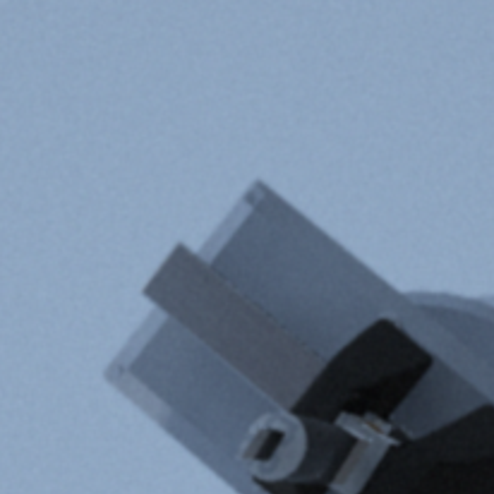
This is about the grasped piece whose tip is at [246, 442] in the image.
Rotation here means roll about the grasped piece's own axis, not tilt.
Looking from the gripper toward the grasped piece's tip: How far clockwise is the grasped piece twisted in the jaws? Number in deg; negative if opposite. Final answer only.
7
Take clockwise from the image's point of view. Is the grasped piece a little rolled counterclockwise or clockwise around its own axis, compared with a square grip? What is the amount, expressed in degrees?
Counterclockwise, 7°
